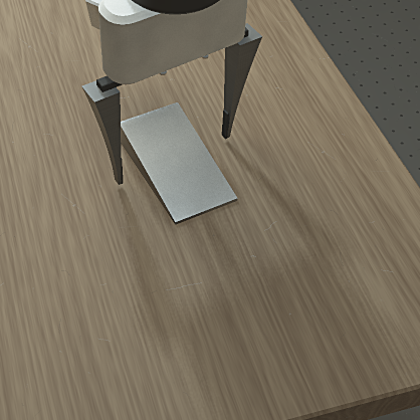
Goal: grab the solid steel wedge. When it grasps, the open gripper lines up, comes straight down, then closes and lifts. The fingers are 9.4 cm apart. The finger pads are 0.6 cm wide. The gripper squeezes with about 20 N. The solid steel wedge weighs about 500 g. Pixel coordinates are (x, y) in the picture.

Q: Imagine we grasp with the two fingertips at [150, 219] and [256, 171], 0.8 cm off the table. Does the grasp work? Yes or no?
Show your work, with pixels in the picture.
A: Way in: clear.
Between the pads: nothing. They close 0.2 cm short of it.
Answer: No
